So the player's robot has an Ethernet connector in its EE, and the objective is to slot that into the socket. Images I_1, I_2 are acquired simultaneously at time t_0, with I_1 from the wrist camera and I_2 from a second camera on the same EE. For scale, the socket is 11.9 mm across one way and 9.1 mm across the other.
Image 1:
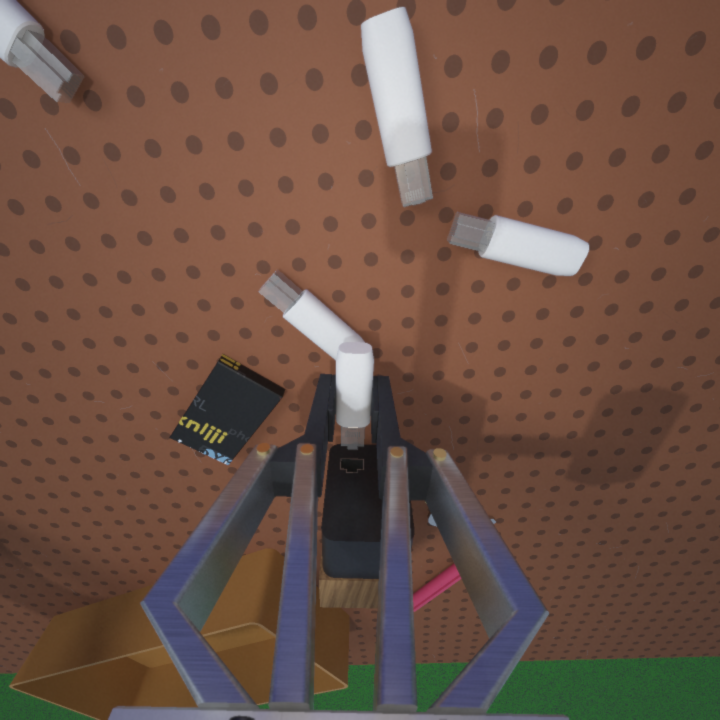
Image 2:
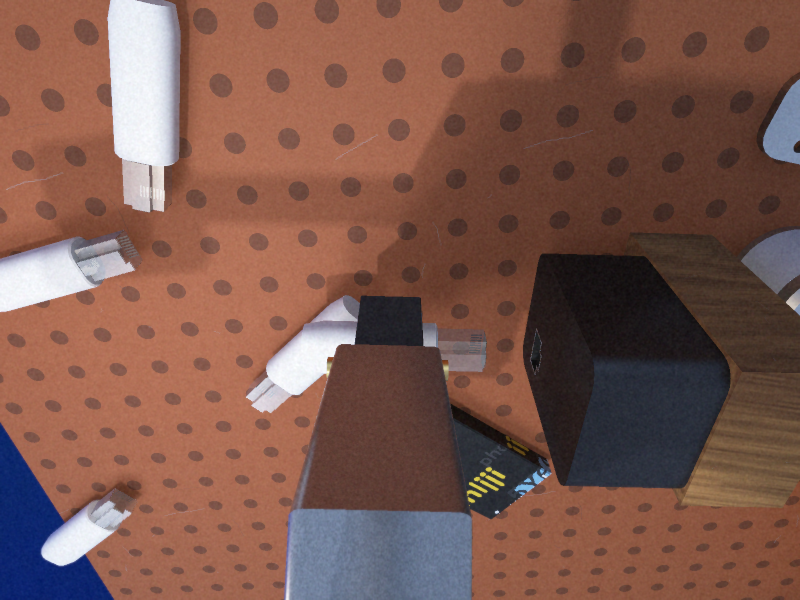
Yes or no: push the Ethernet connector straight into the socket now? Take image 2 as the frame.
Yes. It's lined up and straight, so push it straight in.
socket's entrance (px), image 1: [352, 464]
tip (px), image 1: [352, 442]
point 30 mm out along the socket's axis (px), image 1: [353, 421]
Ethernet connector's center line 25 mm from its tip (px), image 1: [353, 404]
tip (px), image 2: [483, 350]
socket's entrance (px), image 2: [535, 351]
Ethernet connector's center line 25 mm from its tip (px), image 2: [404, 348]
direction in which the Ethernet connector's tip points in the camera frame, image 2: [1.00, 0.02, 0.01]
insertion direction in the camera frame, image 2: [1.00, 0.03, 0.01]
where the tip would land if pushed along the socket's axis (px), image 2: [535, 352]
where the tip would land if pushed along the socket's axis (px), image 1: [351, 464]
